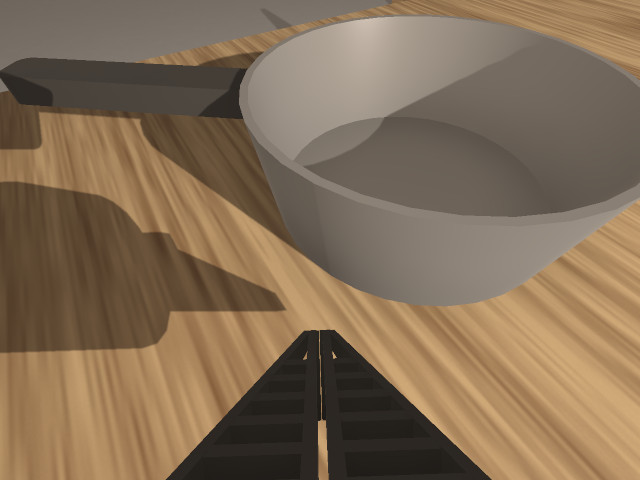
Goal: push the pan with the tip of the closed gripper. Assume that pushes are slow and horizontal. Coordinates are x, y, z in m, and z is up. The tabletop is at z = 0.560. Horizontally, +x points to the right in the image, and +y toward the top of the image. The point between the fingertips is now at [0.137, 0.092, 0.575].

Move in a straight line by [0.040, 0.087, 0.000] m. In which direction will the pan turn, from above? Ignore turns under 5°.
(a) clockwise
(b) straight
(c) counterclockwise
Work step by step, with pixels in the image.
The push goes from [319, 336] to [395, 177].
In the image, it goes mostly up.
The center of mass is at [405, 156]. Projected to the push's height, it's at [402, 167].
The push's line passes through the center of mass.
Pushing up, through the center of mass, slides it with almost no turn.
Answer: b

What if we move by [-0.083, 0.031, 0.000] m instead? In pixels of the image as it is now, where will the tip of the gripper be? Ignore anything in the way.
[120, 267]

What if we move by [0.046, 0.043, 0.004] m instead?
[426, 237]
